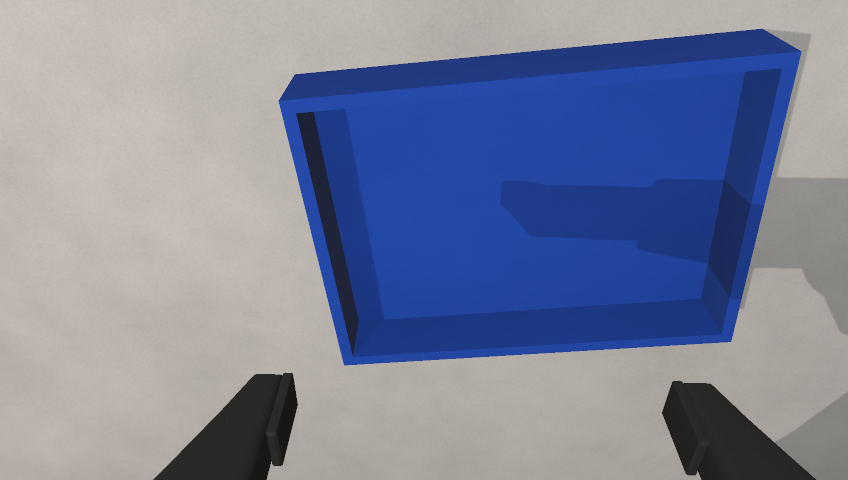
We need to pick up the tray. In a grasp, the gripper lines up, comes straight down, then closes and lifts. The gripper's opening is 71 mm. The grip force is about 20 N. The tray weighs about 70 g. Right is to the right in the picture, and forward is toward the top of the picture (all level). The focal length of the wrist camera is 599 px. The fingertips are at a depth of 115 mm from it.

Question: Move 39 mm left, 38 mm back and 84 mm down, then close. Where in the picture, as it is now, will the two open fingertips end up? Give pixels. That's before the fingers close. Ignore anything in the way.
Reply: [244, 278] and [449, 282]

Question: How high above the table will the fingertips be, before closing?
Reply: 16 mm

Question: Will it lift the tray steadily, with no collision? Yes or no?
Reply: Yes
